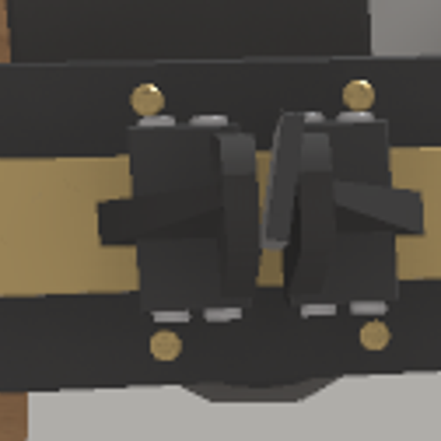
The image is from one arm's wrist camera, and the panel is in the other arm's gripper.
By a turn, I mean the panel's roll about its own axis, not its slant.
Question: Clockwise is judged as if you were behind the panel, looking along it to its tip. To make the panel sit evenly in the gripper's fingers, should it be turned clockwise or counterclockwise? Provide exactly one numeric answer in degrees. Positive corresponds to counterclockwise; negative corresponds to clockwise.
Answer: -12
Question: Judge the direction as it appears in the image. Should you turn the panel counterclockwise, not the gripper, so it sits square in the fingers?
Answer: yes
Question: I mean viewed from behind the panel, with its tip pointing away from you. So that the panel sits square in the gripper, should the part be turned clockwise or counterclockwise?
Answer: clockwise
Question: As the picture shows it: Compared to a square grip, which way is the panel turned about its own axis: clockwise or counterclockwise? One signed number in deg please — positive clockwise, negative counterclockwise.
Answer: 12
